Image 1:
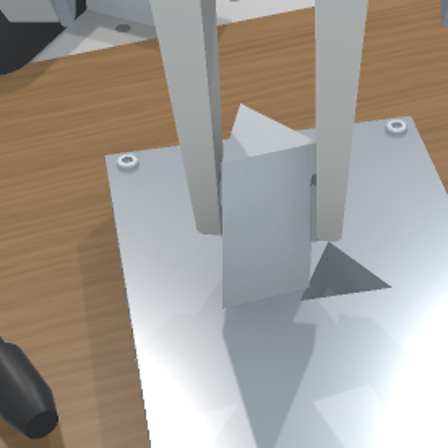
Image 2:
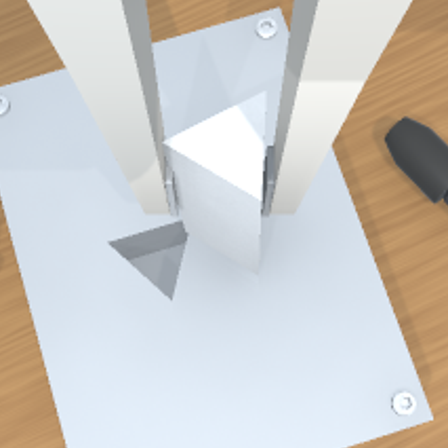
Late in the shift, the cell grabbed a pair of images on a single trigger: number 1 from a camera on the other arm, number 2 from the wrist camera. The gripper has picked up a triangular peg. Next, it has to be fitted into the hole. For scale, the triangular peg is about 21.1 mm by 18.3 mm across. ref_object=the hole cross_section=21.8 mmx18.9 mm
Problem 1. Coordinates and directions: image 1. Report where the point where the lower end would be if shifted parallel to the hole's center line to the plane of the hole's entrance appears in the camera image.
(257, 284)

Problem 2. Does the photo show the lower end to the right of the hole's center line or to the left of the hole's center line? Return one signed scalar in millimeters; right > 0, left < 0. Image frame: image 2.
19.5

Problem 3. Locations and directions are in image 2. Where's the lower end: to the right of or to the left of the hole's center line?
Right

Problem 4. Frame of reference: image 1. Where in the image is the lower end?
(257, 280)

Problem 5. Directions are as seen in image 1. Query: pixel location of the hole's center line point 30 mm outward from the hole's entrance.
(343, 175)

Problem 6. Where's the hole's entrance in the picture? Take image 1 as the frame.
(340, 275)

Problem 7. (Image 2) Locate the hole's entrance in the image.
(157, 253)

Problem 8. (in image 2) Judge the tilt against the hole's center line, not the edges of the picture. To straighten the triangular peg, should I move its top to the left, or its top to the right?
Top to the right

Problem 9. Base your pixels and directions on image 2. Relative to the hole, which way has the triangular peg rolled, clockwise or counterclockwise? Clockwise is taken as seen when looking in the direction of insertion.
Counterclockwise

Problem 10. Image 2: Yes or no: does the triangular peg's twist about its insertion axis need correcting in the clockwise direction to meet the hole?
Yes

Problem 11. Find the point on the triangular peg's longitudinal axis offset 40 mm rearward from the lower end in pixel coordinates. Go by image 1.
(259, 142)

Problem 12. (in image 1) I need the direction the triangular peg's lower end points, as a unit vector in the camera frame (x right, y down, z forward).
[-0.02, 0.71, 0.70]

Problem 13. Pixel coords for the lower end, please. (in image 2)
(235, 232)

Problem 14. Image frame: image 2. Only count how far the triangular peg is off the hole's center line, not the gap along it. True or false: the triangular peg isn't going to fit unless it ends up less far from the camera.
True

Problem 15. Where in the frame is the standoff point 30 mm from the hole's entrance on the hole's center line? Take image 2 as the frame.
(140, 199)

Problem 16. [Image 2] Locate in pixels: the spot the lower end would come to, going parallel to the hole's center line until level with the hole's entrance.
(235, 234)

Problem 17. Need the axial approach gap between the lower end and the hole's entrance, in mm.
1.0 mm

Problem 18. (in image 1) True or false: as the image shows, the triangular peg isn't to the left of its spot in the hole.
False

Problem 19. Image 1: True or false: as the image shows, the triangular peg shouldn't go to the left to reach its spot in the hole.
True
